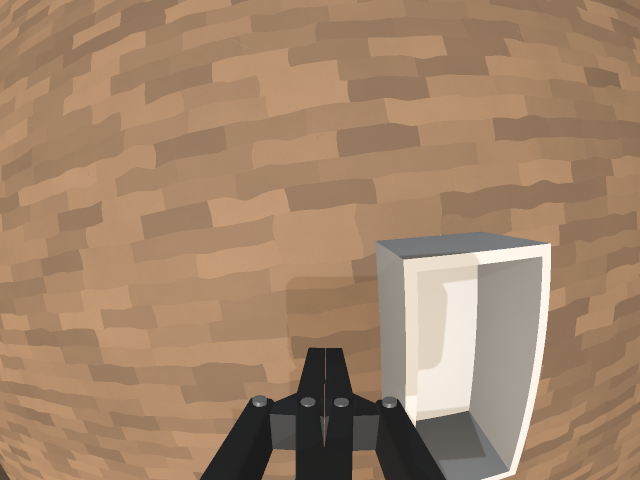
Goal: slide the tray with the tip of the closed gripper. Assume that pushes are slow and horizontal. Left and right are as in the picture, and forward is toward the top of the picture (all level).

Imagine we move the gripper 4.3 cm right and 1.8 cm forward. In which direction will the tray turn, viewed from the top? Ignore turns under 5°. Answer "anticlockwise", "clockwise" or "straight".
clockwise

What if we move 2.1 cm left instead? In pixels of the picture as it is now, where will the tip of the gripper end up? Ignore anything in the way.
[280, 361]

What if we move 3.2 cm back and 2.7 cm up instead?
[324, 453]

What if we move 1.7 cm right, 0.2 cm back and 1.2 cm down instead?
[360, 355]

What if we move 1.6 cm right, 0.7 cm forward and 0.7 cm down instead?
[359, 342]
